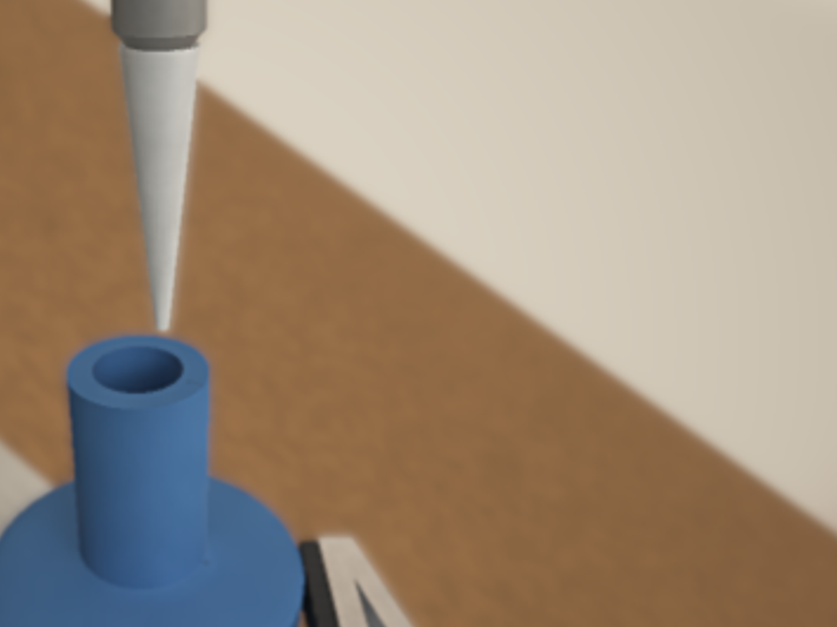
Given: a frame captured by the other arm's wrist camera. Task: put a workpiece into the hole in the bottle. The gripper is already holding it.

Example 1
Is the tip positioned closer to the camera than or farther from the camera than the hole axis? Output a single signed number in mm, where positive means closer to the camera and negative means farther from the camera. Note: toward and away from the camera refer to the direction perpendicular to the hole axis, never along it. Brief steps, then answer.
Tip at (162, 328), hole at (137, 368)
Gap along the axis ≈ 11.7 mm
Pushed straight in, it lands at (163, 443)
Its miss has a component of 74.4 px closer to the camera
Scale that way ≈ 5.7 px/mm
Offset = 74.4 / 5.7 = 13.1 mm
=> 13.1
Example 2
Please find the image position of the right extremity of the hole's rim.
(183, 367)
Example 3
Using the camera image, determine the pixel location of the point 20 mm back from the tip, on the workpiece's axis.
(159, 82)
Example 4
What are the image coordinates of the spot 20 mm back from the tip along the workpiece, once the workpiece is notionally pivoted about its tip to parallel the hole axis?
(158, 82)
